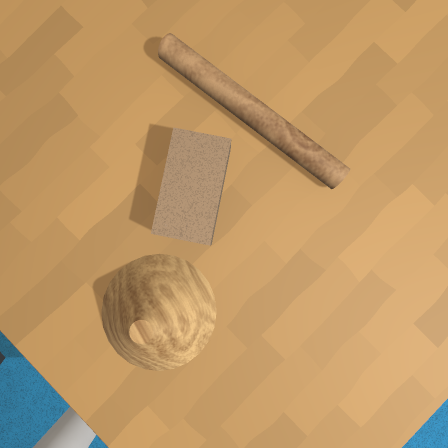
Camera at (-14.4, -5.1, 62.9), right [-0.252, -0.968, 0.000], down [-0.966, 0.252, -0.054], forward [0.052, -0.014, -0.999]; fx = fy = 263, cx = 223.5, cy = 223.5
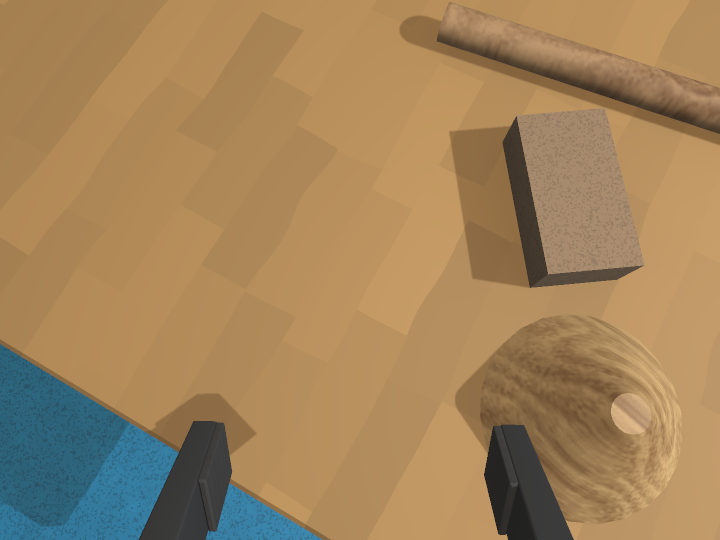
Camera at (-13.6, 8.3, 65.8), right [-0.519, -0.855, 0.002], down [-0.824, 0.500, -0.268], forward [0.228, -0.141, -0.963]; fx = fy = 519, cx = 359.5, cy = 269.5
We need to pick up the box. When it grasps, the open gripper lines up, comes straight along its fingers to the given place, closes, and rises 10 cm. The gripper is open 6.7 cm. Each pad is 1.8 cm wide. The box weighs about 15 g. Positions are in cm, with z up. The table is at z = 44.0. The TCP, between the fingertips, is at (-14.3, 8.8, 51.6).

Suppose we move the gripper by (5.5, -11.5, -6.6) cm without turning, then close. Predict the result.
A finger hits the box on the way in.
